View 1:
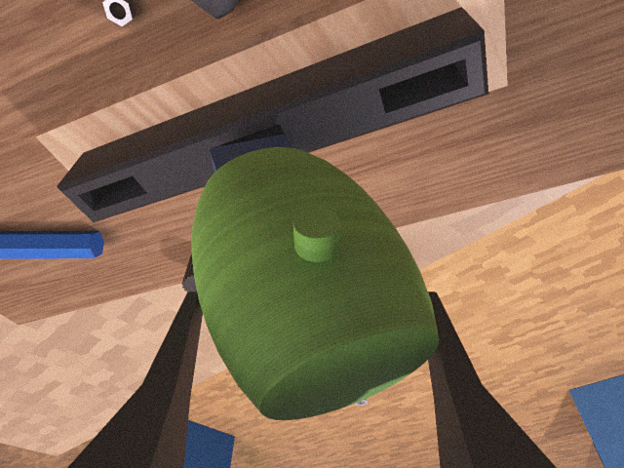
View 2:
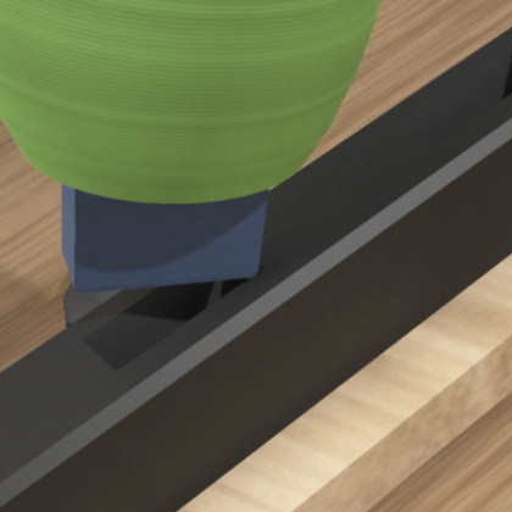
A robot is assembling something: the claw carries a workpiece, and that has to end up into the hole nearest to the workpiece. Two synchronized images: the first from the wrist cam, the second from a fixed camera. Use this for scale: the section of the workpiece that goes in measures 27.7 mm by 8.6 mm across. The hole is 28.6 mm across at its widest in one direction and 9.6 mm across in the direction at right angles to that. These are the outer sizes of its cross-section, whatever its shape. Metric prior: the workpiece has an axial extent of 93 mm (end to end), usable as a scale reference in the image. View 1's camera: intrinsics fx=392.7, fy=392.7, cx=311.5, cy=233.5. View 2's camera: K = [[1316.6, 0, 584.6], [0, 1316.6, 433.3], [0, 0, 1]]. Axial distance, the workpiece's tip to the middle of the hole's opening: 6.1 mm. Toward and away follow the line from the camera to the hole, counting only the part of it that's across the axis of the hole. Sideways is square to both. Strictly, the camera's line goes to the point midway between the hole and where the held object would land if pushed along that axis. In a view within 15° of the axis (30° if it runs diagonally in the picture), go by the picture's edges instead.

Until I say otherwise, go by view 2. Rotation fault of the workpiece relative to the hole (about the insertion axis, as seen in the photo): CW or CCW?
CW

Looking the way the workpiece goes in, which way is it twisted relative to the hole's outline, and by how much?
Clockwise, 20°

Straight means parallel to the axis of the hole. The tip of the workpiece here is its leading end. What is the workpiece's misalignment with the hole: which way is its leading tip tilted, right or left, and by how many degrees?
Left, 21 degrees

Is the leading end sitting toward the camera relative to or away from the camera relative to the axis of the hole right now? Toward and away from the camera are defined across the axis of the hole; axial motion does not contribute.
Away

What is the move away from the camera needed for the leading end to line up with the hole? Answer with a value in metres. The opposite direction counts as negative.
-0.0019

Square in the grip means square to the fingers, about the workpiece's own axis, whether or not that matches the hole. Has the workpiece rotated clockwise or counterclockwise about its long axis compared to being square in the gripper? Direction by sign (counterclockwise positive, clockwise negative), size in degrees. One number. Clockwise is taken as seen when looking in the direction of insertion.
1
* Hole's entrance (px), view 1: (250, 146)
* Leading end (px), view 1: (248, 150)
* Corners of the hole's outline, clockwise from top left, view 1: (211, 148), (279, 124), (290, 145), (224, 167)
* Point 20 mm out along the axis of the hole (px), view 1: (243, 177)
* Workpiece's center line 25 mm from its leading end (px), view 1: (267, 189)
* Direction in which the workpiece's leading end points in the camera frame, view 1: [-0.34, -0.64, 0.68]
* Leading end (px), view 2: (161, 267)
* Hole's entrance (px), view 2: (174, 302)
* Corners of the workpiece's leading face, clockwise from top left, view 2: (66, 258), (237, 244), (252, 277), (78, 293)
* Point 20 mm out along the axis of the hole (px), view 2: (133, 212)
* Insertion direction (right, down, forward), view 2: [0.05, 0.58, 0.81]
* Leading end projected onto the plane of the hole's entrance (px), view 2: (173, 294)
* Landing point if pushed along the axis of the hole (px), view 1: (250, 142)

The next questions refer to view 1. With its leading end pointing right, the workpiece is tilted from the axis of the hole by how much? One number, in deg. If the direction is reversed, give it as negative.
-19
